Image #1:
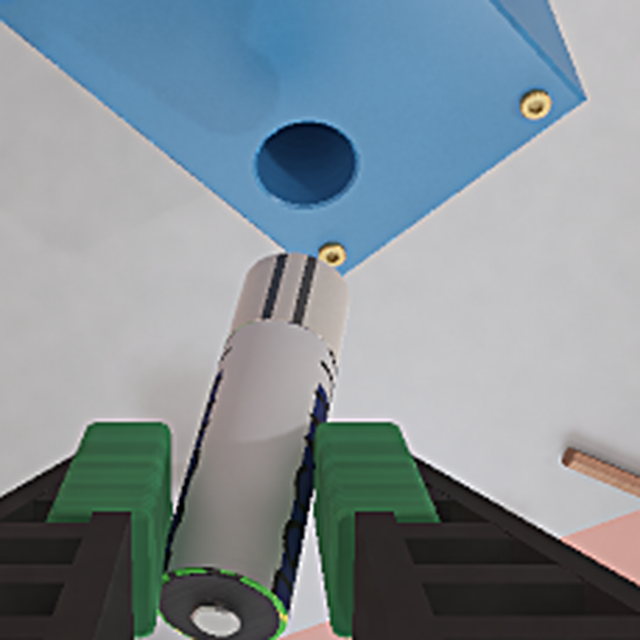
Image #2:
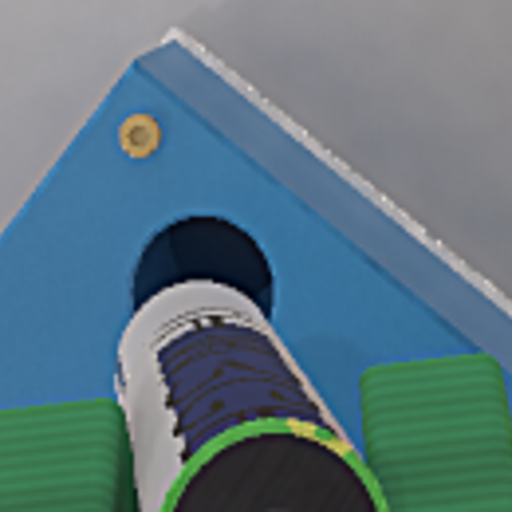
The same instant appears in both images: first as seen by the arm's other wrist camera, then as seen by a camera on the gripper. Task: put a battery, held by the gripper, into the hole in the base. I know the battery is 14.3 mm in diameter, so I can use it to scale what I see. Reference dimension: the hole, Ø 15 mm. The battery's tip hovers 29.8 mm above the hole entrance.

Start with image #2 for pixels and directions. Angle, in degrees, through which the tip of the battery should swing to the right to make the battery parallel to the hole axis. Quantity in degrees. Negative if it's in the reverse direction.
11

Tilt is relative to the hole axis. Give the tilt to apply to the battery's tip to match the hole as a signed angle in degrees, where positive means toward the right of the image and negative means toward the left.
+11°

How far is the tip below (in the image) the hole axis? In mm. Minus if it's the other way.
0.3

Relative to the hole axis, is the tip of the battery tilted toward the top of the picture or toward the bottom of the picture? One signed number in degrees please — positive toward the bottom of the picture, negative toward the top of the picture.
2

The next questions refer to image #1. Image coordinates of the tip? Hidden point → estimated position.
(296, 293)

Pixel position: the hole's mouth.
(306, 166)

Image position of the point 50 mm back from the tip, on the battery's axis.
(217, 612)

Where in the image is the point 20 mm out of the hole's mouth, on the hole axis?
(311, 250)

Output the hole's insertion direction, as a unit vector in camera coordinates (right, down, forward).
[0.00, -0.70, 0.71]

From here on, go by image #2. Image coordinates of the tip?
(197, 368)

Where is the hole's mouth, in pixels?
(202, 292)

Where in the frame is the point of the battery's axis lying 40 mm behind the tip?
(253, 504)

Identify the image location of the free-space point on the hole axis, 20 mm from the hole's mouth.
(181, 337)

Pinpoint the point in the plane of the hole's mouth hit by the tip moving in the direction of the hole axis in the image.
(226, 296)

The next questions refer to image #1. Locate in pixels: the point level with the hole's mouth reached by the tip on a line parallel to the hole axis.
(290, 163)
